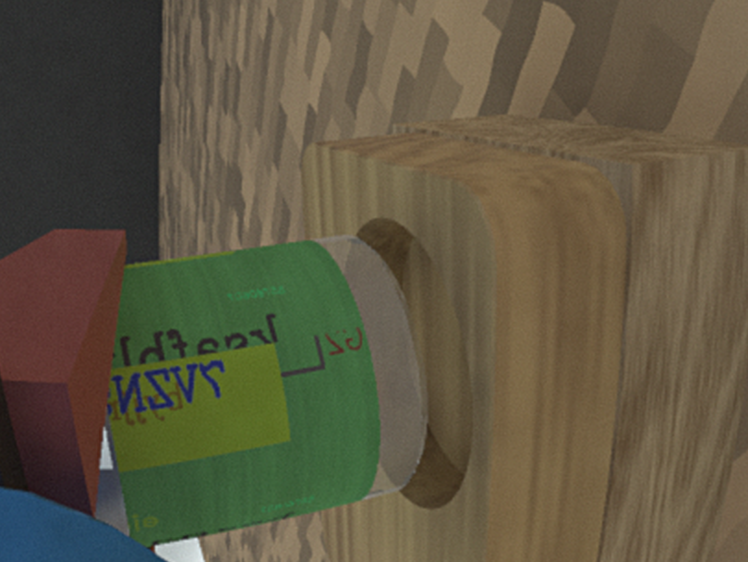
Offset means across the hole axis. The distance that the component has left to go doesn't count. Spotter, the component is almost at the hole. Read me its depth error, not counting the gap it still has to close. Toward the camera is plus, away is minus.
+5.5 mm

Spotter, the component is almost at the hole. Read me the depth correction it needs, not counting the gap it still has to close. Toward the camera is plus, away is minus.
-5.5 mm

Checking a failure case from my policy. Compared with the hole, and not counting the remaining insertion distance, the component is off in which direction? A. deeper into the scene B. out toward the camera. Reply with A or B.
B

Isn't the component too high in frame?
Yes

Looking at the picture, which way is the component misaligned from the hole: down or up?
Up

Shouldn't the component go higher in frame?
No
